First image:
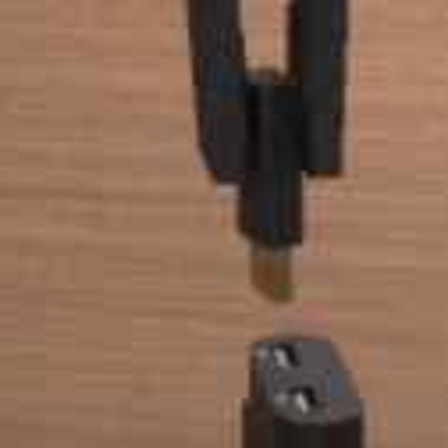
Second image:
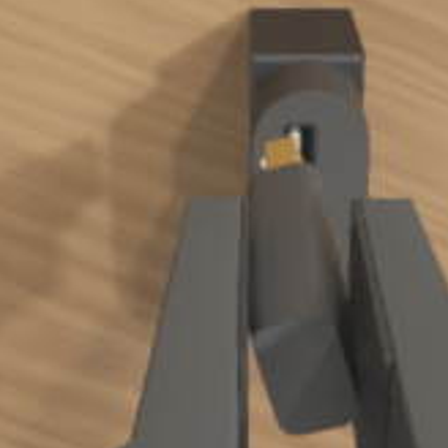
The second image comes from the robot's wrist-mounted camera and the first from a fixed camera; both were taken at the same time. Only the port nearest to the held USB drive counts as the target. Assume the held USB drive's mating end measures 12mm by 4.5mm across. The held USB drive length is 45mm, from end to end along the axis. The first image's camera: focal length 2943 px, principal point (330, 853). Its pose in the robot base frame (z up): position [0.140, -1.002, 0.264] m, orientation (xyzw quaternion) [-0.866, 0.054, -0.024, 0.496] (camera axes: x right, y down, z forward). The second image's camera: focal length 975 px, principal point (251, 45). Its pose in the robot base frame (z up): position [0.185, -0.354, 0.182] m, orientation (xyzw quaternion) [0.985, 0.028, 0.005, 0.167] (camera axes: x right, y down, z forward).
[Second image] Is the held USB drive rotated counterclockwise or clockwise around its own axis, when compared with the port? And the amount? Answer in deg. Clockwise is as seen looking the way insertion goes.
16° counterclockwise
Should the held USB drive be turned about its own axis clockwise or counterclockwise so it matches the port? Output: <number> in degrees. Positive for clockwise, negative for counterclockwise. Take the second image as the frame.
+16
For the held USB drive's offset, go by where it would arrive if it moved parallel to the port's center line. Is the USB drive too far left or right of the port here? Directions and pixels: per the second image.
left
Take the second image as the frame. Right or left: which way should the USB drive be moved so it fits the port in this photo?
right
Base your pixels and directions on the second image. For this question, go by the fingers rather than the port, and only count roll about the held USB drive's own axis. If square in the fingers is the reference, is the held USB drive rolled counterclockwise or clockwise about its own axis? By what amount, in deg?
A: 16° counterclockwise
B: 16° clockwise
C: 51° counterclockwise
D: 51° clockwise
A
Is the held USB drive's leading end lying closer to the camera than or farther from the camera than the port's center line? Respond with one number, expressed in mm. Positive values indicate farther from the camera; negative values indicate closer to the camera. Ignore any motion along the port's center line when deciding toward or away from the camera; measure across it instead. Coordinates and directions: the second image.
-4.0
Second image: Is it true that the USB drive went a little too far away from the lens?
No
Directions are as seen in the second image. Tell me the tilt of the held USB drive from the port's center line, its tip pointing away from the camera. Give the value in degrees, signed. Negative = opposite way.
0
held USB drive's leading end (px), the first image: (271, 294)
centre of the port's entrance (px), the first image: (286, 354)
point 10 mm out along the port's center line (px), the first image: (285, 308)
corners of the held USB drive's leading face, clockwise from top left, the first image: (249, 287), (269, 284), (293, 301), (274, 304)
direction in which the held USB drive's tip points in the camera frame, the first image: [0.01, 0.86, 0.51]
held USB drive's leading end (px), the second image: (289, 174)
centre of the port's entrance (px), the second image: (300, 162)
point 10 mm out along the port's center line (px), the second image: (303, 191)
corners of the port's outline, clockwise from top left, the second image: (285, 126), (316, 126), (314, 196), (284, 196)
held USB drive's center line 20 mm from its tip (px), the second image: (295, 246)
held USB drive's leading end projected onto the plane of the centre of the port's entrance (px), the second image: (286, 140)
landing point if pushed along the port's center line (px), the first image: (272, 348)
